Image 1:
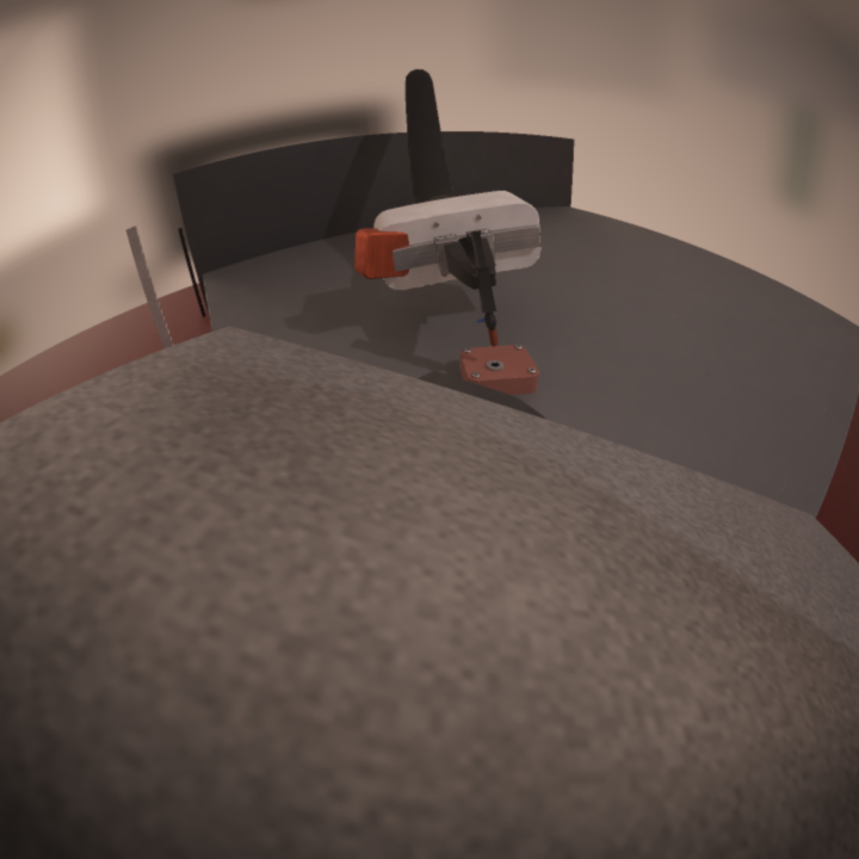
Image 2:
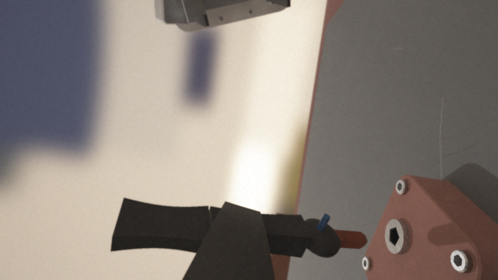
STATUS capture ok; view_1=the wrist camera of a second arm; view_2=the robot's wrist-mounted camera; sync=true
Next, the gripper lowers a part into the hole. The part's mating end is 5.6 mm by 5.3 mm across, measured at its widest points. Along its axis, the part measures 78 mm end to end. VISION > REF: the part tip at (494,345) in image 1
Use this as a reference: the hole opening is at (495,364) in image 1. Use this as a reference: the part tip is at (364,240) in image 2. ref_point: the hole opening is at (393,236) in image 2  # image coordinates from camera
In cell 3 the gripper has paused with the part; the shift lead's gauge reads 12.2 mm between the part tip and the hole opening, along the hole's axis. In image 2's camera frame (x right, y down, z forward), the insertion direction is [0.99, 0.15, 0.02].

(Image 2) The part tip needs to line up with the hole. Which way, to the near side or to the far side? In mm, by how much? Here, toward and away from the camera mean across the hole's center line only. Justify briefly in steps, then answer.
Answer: Image 2: leading end at (364,240), hole at (393,236)
Image 1: leading end at (494,345), hole at (495,364)
Let g be the gap along the axis, d the offset away from image 2's camera, and s the offset downward in image 2
s ≈ 2.8 mm
In image 2 it looks 8.9 mm out along the axis: 0.87 g + 0.5 d - 0.01 s = 8.9
In image 1 it looks -1.1 mm across the axis (right is positive): 0.82 d + 0.57 s = -1.1
Solving: g = 12.2 mm, d = -3.3 mm
Answer: 3.3 mm to the far side

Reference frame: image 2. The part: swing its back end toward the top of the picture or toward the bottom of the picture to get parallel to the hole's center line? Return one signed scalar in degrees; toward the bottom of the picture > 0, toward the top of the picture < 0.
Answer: -3

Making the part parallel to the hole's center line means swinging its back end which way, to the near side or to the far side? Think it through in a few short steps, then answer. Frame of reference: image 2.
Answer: If it were straight, the part would be seen about 65° from end-on
It's seen about 49° from end-on
Its back end leans 65 - 49 = 16° to the near side, so its leading end points to the far side
Answer: far side

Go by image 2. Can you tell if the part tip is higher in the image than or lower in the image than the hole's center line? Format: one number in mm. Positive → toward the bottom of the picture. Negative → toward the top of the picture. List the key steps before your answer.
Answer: Leading end at (364,240), hole at (393,236)
Gap along the axis ≈ 12.2 mm
Pushed straight in, it lands at (399,245)
Its miss has a component of 8.5 px toward the bottom of the picture
Scale that way ≈ 3.01 px/mm
Offset = 8.5 / 3.01 = 2.8 mm
Answer: 2.8

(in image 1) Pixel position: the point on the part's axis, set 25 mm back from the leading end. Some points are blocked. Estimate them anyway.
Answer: (488,310)

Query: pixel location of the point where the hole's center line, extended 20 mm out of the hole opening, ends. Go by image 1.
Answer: (496,338)

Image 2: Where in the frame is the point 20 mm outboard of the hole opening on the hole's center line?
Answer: (338,227)

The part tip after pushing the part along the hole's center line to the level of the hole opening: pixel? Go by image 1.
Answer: (493,361)
